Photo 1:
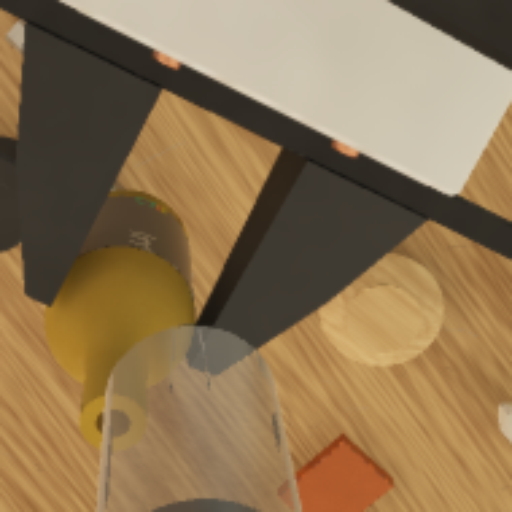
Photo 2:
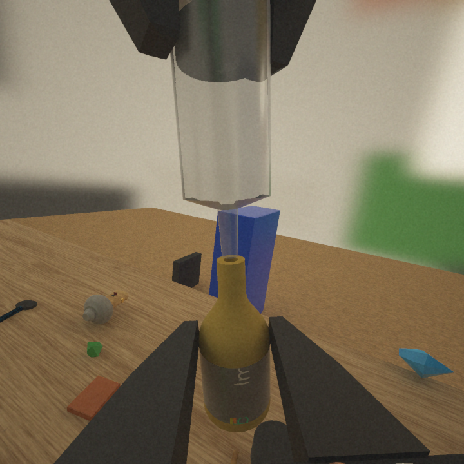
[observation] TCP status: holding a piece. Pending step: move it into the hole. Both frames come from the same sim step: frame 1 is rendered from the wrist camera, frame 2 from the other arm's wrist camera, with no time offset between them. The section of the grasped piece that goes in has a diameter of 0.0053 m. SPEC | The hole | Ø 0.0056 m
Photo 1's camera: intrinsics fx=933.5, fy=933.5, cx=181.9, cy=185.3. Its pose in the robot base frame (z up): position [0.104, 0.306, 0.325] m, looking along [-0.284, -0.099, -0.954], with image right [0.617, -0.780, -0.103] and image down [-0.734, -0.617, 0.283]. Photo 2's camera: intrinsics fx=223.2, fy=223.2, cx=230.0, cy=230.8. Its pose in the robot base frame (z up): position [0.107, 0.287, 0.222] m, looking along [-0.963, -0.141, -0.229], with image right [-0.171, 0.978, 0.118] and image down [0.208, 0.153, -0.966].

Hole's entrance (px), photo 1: (113, 423)
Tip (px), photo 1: (187, 335)
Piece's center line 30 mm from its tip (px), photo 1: (195, 473)
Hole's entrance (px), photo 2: (230, 259)
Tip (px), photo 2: (229, 256)
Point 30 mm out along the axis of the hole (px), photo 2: (227, 180)
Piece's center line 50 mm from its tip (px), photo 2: (219, 41)
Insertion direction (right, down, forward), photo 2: [0.04, 0.98, 0.21]
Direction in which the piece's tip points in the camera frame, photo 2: [0.04, 0.98, 0.21]
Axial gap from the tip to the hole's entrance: 0.0096 m
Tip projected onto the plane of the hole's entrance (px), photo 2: (231, 289)
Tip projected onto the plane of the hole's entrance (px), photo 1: (184, 303)

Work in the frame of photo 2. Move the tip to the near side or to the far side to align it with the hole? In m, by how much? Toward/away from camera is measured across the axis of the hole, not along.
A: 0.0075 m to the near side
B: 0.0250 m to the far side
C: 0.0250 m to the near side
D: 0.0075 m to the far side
B

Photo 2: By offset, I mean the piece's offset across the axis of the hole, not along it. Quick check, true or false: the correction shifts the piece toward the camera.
False

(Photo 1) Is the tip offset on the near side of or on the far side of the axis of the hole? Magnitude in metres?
Near side, 0.0223 m

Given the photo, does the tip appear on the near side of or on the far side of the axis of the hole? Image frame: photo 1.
Near side
